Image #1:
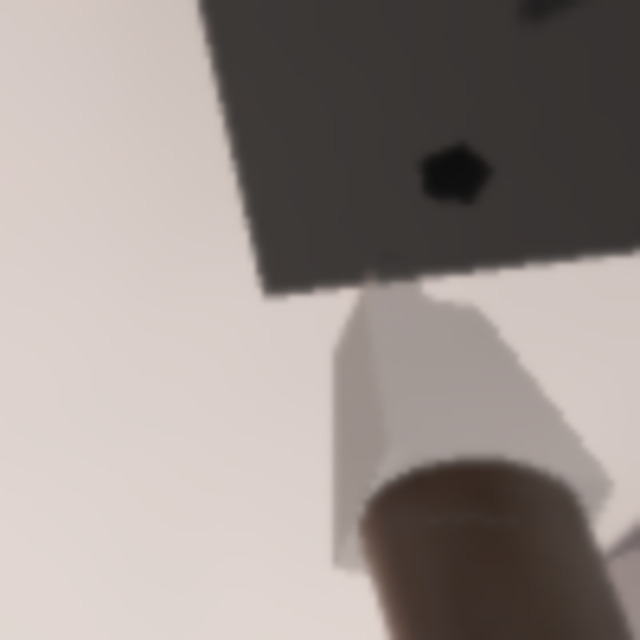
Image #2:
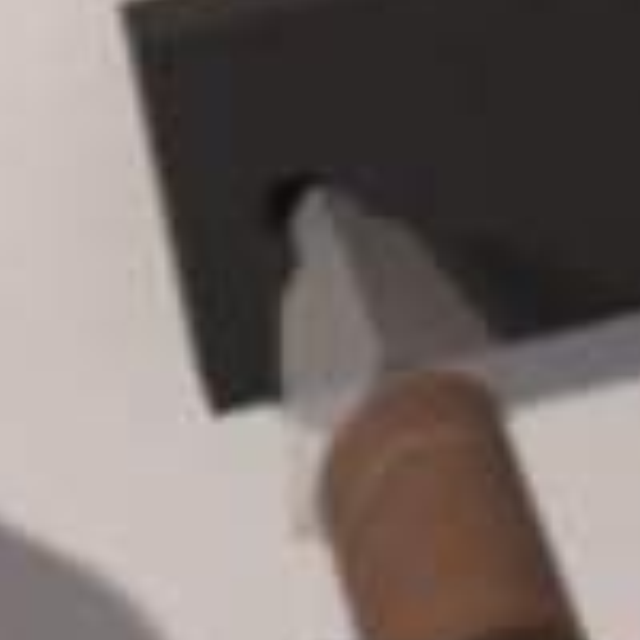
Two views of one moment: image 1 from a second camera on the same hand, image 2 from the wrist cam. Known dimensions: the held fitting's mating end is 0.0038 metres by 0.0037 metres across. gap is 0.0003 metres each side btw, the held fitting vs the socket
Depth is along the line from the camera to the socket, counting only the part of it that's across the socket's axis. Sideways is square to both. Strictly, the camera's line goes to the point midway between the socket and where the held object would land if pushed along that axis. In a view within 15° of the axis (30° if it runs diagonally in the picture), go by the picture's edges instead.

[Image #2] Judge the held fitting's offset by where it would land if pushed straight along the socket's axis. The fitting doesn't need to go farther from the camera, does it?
Yes, it does.

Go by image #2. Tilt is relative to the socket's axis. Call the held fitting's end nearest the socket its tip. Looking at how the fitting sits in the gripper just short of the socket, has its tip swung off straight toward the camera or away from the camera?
Its tip has swung 13° toward the camera.

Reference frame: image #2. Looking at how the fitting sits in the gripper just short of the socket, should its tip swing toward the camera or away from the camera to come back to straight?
Its tip should swing 13° away from the camera.
